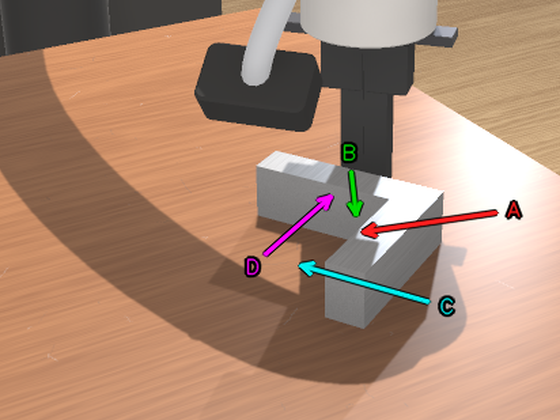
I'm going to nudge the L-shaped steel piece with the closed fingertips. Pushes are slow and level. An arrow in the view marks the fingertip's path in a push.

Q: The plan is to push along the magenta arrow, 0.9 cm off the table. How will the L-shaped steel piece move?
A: It slides, and turns clockwise by about 25° (seen from above).
